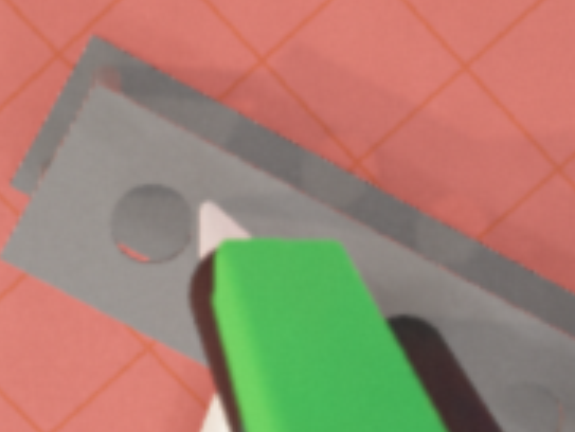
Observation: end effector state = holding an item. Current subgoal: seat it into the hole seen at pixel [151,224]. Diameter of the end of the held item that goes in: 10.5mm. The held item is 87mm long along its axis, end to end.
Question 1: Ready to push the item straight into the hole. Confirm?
Not yet. Shift the item 8.2 mm left and 1.3 mm away from the camera. Then push it straight in.
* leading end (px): [208, 209]
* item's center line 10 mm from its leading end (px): [216, 227]
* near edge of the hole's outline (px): [142, 184]
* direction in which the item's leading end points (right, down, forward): [-0.02, -0.14, 0.99]
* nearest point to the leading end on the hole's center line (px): [153, 231]
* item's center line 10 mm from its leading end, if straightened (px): [214, 229]
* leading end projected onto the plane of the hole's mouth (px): [206, 202]
